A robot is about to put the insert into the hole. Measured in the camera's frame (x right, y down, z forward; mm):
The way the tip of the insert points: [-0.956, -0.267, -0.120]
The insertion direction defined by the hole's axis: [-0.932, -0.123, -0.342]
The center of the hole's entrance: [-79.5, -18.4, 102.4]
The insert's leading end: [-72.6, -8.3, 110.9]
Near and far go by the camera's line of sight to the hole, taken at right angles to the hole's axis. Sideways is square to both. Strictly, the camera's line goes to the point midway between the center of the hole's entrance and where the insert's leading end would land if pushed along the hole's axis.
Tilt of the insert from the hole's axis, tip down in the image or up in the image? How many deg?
up, 8°
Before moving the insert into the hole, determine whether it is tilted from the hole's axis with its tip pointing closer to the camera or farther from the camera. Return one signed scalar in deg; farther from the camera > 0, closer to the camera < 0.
+13
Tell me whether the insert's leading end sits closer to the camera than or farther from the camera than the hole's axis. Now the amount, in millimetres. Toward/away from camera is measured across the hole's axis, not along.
farther, 4.9 mm
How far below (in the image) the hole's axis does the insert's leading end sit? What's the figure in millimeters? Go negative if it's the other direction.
+9.2
